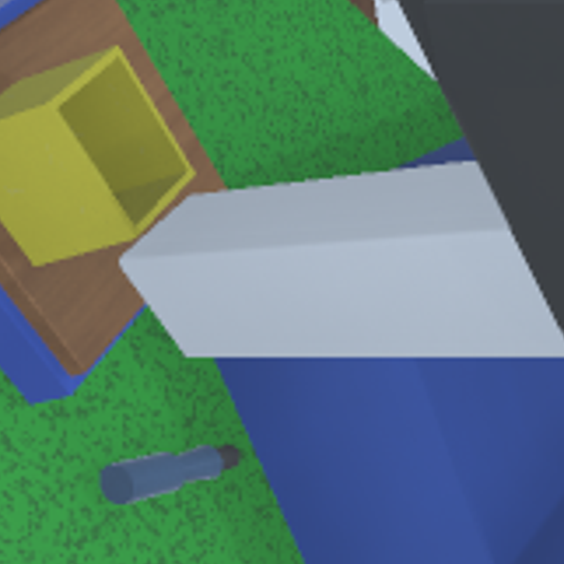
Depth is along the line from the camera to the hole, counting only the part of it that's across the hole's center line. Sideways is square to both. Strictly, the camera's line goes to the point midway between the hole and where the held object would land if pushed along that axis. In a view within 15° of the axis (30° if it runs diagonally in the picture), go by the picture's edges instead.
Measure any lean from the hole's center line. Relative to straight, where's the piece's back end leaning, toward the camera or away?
It's leaning toward the camera.
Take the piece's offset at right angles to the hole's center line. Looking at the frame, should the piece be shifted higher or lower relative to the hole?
Higher
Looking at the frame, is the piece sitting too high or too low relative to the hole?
Too low
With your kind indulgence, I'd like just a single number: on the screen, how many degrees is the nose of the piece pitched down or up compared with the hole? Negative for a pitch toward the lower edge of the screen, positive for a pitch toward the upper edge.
+5.4°
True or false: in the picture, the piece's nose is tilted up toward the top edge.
True
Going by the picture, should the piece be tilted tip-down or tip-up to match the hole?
tip-down
